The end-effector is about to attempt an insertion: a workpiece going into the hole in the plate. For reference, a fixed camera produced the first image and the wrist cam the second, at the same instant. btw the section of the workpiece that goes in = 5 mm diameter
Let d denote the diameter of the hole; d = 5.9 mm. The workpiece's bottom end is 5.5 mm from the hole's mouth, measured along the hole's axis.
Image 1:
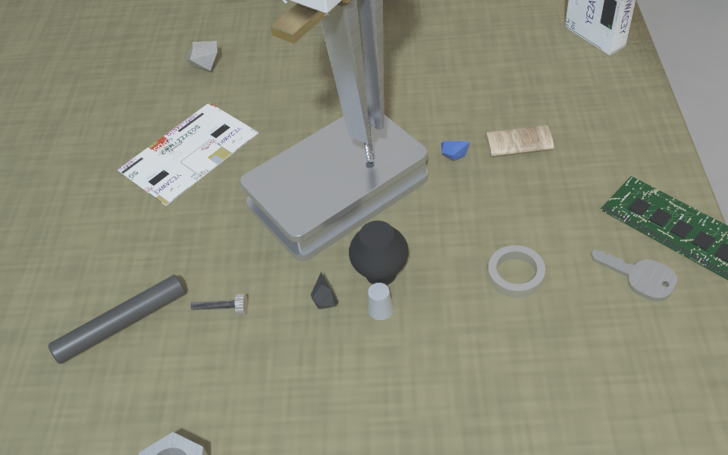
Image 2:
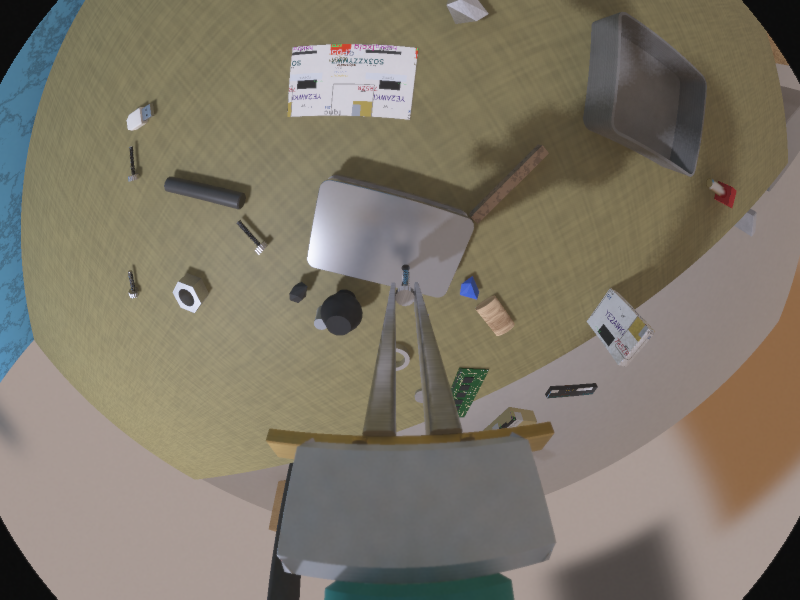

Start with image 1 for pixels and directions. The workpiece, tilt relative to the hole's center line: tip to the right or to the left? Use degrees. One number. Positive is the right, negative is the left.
2
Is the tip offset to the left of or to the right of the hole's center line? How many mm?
right, 0.7 mm
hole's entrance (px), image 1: (370, 164)
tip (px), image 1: (370, 159)
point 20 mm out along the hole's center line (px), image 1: (367, 141)
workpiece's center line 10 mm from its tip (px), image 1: (368, 148)
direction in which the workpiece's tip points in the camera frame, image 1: [0.11, 0.60, 0.79]
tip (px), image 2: (405, 272)
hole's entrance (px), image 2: (405, 268)
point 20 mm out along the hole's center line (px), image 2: (406, 282)
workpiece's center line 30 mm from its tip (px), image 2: (405, 296)
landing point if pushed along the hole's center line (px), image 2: (405, 269)
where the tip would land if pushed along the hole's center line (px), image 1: (371, 165)
